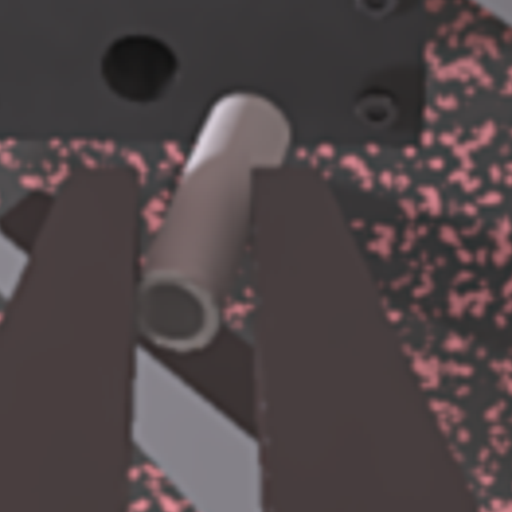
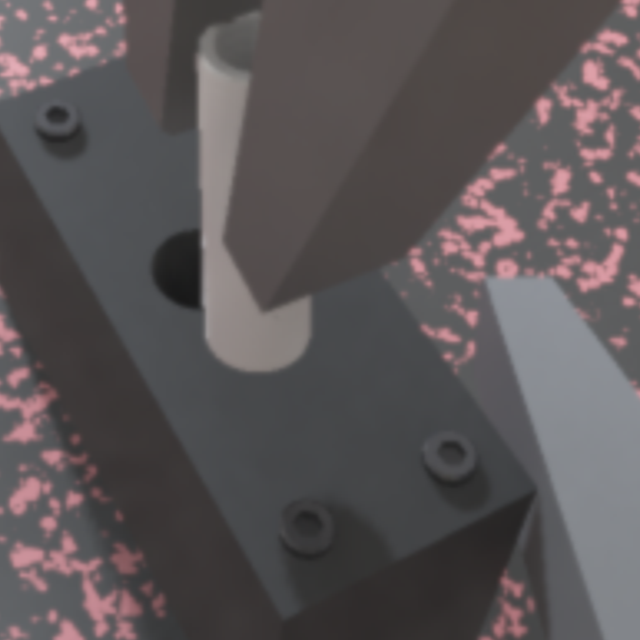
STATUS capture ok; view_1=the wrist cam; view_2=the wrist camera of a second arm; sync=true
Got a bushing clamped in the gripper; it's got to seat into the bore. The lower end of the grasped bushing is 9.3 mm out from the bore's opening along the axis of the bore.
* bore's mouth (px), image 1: [140, 68]
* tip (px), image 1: [249, 130]
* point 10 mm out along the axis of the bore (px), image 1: [128, 116]
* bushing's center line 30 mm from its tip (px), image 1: [176, 301]
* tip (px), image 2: [257, 330]
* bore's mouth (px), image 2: [199, 269]
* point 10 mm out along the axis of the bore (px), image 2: [205, 204]
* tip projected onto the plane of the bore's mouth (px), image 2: [249, 388]
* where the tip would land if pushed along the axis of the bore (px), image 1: [254, 85]

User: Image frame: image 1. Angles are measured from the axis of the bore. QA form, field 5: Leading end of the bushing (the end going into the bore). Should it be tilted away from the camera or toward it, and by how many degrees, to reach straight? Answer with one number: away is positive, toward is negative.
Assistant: 2°

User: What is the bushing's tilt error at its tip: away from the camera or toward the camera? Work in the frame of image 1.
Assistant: The tip is off by 2° toward the camera.

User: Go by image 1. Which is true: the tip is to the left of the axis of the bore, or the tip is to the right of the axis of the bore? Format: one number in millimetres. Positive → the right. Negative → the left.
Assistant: +13

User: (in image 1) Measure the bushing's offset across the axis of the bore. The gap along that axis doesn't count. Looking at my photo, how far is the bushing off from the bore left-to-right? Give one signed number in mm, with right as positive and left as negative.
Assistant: +13 mm

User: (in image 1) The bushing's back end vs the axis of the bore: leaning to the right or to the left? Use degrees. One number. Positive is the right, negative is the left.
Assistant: -9

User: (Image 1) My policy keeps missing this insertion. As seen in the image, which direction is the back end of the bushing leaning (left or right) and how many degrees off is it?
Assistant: Left, 9 degrees

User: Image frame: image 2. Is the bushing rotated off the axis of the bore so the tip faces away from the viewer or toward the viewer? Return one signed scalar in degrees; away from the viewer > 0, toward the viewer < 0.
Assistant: -8

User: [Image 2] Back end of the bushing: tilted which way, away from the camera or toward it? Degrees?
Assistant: Away from the camera, 8°
